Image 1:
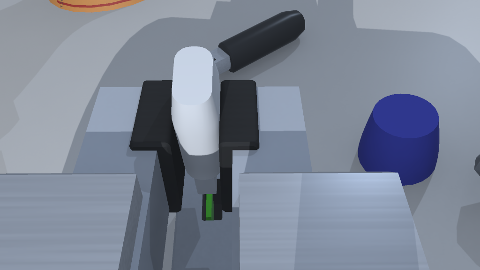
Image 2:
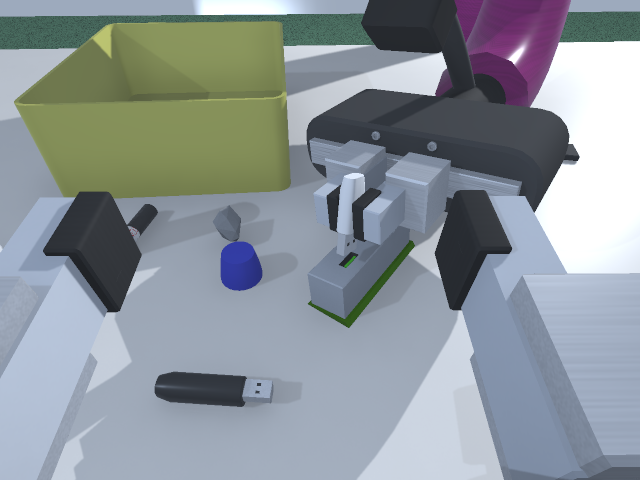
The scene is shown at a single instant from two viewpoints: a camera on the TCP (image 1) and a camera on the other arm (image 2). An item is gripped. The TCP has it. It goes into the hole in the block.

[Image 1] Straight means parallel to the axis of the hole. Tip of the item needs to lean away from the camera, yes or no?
No
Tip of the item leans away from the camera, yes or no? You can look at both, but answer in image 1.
Yes
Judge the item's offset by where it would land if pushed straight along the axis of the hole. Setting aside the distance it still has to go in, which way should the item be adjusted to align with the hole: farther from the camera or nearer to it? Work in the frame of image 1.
Nearer
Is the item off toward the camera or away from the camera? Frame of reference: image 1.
away from the camera
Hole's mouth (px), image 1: [212, 198]
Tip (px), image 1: [207, 171]
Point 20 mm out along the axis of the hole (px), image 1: [207, 146]
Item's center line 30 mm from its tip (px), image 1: [197, 106]
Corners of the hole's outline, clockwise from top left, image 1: [203, 179], [222, 178], [222, 220], [201, 220]
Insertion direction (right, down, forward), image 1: [0.01, 0.68, 0.74]
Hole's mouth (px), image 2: [348, 259]
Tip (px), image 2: [346, 251]
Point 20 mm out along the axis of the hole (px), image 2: [346, 229]
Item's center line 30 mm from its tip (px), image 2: [352, 195]
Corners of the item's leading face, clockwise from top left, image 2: [336, 253], [349, 246], [356, 248], [343, 256]
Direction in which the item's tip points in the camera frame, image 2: [-0.06, 0.90, 0.43]
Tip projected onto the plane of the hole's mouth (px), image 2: [347, 263]
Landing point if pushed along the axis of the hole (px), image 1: [209, 190]
